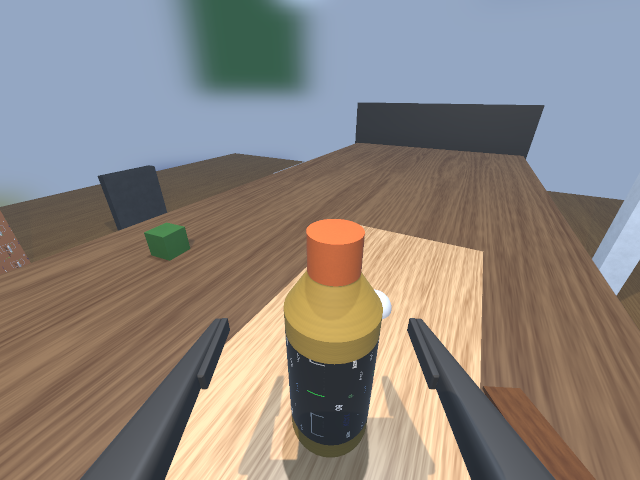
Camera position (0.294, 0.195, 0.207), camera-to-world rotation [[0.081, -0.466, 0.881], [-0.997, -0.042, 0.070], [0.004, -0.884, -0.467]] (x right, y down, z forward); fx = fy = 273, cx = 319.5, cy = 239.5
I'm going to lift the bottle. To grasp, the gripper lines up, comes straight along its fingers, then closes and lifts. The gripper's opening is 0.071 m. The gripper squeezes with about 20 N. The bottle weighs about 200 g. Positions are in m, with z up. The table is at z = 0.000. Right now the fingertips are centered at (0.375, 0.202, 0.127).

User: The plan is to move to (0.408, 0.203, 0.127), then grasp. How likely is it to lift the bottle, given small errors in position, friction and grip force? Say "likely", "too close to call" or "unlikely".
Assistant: too close to call

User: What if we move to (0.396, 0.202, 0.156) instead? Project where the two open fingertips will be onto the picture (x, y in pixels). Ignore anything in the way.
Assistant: (238, 233) and (408, 234)

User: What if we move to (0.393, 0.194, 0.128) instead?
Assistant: (260, 294) and (417, 294)
